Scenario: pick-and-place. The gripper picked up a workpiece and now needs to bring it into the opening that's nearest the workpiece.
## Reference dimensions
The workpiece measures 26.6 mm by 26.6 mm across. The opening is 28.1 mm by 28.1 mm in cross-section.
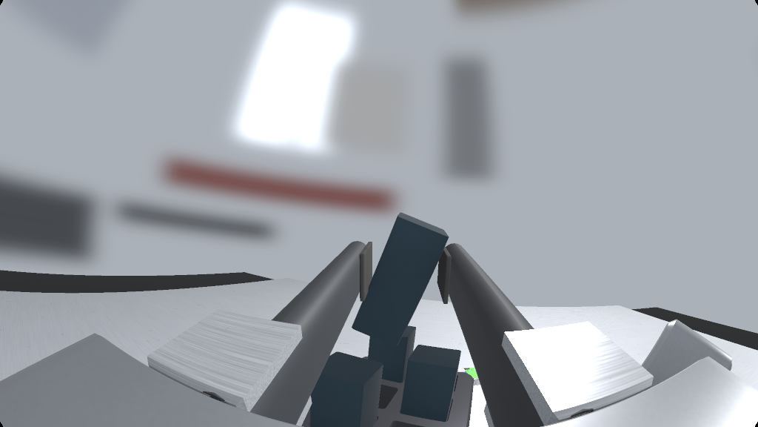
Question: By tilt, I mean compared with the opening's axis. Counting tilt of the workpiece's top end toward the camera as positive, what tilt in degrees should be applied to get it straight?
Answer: -13°
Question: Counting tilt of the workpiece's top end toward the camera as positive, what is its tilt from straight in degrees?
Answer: 13°
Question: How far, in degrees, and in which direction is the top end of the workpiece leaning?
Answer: 17° to the right
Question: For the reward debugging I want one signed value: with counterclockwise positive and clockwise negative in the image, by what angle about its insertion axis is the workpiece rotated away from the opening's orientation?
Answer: 15°
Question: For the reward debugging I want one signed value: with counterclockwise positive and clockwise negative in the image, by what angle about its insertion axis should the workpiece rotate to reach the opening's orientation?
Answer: -15°
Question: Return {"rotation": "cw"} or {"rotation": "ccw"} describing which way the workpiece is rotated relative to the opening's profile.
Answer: {"rotation": "ccw"}
